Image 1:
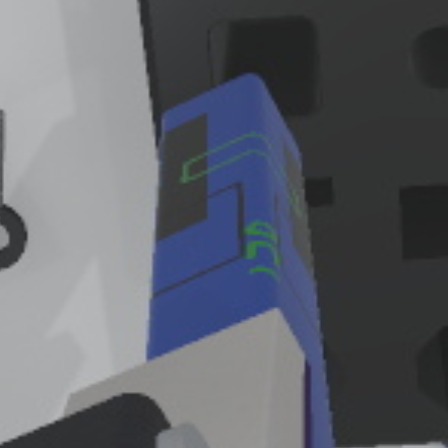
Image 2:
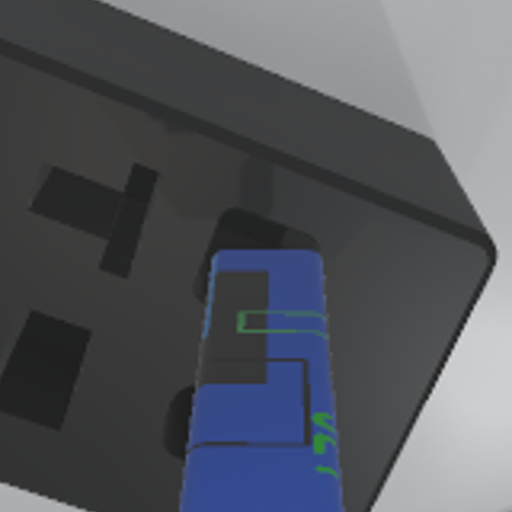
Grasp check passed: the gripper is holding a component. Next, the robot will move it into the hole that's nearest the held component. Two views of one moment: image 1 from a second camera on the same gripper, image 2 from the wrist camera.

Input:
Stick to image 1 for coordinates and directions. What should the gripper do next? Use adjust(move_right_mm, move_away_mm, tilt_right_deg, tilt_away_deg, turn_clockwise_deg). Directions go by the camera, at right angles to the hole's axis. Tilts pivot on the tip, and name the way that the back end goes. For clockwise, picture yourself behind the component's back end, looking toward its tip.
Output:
adjust(3.5, -0.6, -3, 1, 21)
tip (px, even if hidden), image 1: (231, 135)
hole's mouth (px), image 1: (265, 70)
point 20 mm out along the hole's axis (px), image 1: (261, 129)
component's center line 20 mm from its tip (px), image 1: (233, 205)
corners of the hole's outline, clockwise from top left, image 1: (207, 23), (313, 16), (321, 115), (217, 122)
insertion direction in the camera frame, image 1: [0.00, -0.47, 0.88]
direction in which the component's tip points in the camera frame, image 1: [-0.05, -0.46, 0.89]
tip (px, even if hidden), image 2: (267, 300)
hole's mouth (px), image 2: (255, 270)
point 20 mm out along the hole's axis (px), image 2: (256, 321)
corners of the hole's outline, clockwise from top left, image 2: (226, 204), (321, 241), (283, 331), (191, 297)
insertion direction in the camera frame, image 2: [0.00, -0.52, 0.85]
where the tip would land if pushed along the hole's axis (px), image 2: (265, 246)
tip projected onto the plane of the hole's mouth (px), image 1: (238, 71)
